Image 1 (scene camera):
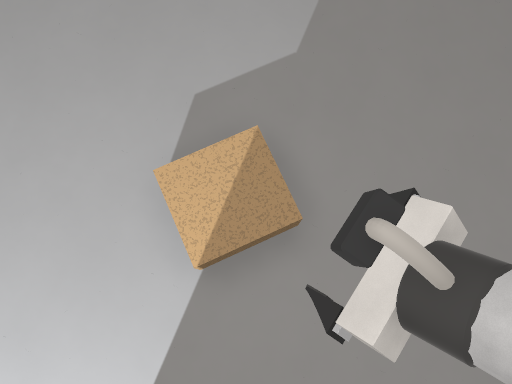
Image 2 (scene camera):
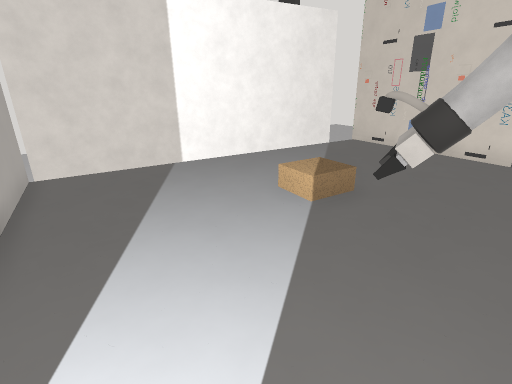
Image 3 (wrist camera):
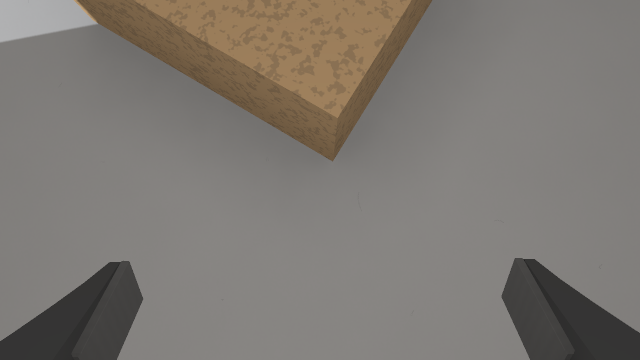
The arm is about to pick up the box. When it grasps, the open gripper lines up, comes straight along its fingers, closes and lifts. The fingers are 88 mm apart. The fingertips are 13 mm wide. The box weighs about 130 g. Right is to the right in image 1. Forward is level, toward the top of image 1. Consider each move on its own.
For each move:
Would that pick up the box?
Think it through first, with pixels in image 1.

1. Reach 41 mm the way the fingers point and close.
Open fingertips: (282, 269) and (329, 196)
Their height above the table: 17 mm
Way in: clear.
Between the pads: nothing. They close 10 mm short of it.
Answer: No.

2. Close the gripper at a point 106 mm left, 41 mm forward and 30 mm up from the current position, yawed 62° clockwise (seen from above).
Open fingertips: (168, 190) and (269, 200)
Their height above the table: 76 mm
Way in: clear.
Between the pads: nothing. They close 34 mm short of it.
Answer: No.
